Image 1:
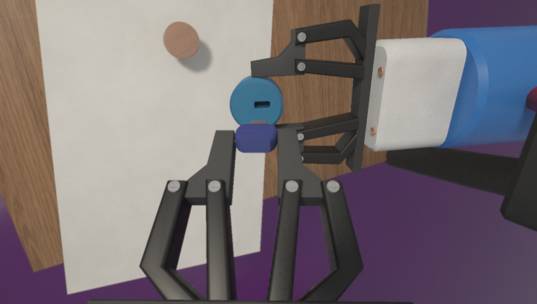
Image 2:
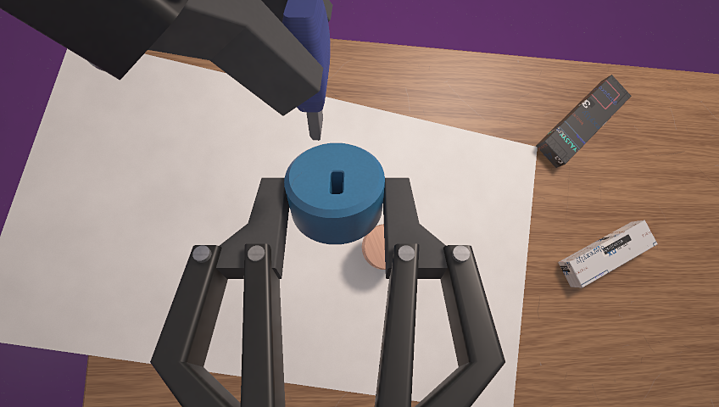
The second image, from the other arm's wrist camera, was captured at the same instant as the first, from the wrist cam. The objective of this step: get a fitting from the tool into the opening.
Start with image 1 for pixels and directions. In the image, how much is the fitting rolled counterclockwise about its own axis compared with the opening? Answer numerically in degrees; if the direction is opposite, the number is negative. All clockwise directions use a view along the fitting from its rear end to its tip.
-1
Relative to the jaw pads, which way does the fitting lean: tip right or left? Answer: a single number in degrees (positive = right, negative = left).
0
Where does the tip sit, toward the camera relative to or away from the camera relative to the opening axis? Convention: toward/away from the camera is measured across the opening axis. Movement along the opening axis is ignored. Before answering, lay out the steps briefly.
Image 1: tip at (259,121), opening at (262,105)
Image 2: tip at (317,133), opening at (336,181)
Let g be the gap along the axis, d the offset away from image 1's camera, and s the offset to the right in image 1
s ≈ -0.1 mm
In image 1 it looks 8.6 mm out along the axis: 0.25 g + 0.97 d = 8.6
In image 2 it looks 13.1 mm out along the axis: 0.66 g + 0.22 d - 0.71 s = 13.1
Solving: g = 18.4 mm, d = 4.1 mm
So: away
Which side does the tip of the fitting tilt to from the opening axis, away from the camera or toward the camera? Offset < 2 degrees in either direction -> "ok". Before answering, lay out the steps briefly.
Tip at (259,121)
30 mm back along its center line: (255,143)
If it were straight, that would be at (255,143)
The difference has a component of 0.0 px away from the camera
At about 2.23 px/mm, that's 0.0 / 2.23 = 0.0 mm
Its rear end leans asin(0.0 / 30) = 0° that way
So: ok
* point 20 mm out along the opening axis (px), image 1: (260,115)
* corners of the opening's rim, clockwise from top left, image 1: (254,101), (269,101), (270,108), (254,108)
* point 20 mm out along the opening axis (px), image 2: (332,130)
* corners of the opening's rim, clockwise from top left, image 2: (330,171), (343,171), (342,193), (329,193)
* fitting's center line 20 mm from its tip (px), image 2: (309,63)
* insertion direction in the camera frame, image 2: [0.00, 0.61, 0.79]
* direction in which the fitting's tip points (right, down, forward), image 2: [0.00, 0.61, 0.79]
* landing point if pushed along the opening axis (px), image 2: (322,179)
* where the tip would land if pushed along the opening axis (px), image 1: (260,112)
